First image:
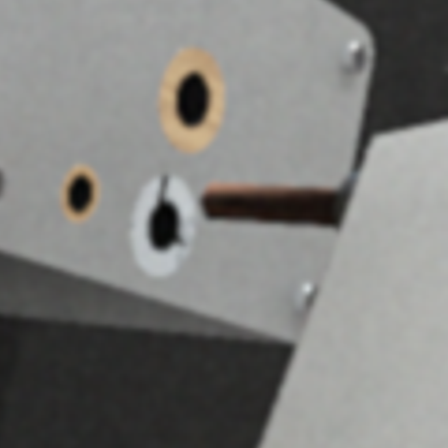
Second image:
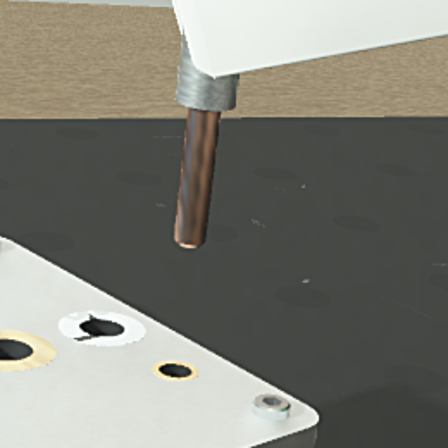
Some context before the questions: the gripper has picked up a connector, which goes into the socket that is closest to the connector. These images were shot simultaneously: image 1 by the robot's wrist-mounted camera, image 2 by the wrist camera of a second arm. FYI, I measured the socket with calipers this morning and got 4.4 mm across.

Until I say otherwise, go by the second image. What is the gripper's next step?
It's lined up and straight, so guide it straight in.
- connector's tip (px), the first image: [208, 200]
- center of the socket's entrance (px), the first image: [80, 194]
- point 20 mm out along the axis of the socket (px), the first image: [228, 202]
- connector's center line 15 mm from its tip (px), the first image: [328, 207]
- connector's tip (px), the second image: [189, 244]
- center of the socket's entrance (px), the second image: [175, 370]
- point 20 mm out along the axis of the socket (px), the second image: [192, 224]
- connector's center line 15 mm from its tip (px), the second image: [202, 127]
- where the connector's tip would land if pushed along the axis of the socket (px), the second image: [174, 370]
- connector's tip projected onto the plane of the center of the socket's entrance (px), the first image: [80, 193]
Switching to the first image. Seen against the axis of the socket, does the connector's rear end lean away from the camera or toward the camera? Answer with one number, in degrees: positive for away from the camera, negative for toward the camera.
0
